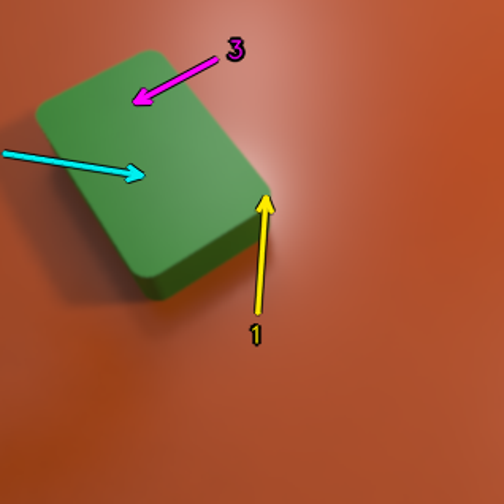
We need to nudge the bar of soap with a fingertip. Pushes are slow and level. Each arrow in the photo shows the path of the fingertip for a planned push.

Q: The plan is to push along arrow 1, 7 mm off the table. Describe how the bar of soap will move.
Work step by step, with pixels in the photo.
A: The push goes from (257, 312) to (266, 198).
In the photo, it goes mostly up.
The center of mass is at (154, 169). Projected to the push's height, it's at (156, 176).
The push's line passes right of the center of mass.
Pushing up, right of the center of mass, turns it counterclockwise.
Answer: It slides, and turns counterclockwise by about 25° (seen from above).
